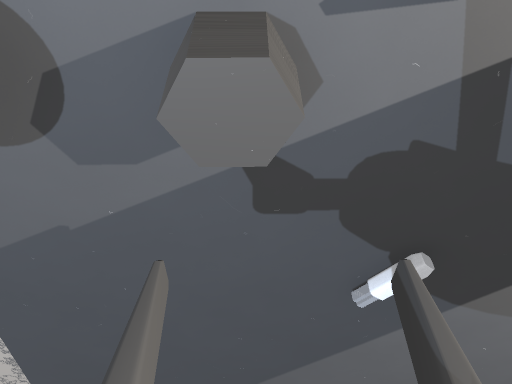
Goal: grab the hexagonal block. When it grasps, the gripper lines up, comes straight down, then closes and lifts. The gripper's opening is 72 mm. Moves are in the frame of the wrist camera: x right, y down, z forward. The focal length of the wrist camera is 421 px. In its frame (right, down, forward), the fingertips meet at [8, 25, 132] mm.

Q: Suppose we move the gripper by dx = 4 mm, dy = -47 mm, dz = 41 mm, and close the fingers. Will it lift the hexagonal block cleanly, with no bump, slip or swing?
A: No
